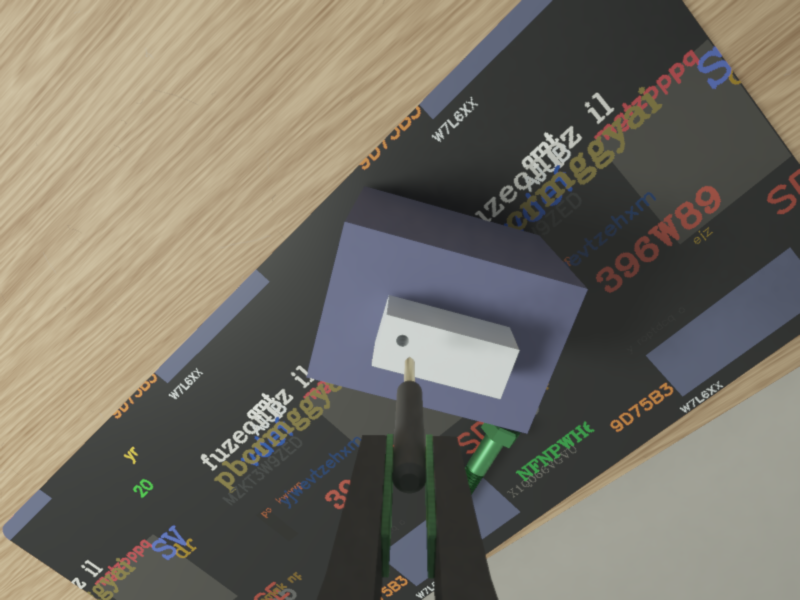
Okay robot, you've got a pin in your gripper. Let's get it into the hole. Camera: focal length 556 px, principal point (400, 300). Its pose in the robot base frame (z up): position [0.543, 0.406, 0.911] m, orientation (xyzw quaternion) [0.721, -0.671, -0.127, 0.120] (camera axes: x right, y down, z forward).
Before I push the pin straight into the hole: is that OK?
No. Swing the pin's tail end 6° to the far side, pivoting on its tip. Move the pin 3.3 mm left. Then guide it straight in.
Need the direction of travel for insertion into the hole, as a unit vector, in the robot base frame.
[0.00, 0.00, -1.00]
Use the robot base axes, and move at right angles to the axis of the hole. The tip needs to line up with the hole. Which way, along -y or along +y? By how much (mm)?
3.3 mm +y
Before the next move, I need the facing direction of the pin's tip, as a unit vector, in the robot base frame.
[-0.10, 0.00, -0.99]
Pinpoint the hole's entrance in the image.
(402, 340)
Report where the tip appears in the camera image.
(409, 357)
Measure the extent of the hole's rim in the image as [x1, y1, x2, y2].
[395, 334, 409, 346]
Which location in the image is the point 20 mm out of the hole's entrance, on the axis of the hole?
(401, 360)
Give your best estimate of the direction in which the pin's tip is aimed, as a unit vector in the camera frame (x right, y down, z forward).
[0.02, -0.24, 0.97]
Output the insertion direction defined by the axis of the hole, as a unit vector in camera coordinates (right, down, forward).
[0.02, -0.34, 0.94]
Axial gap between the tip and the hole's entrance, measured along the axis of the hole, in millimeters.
17.7 mm
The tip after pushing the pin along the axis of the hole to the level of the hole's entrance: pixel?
(409, 340)
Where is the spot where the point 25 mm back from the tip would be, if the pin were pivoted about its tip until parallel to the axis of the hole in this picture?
(409, 385)
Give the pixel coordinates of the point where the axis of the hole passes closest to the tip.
(401, 357)
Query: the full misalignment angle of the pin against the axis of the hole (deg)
6
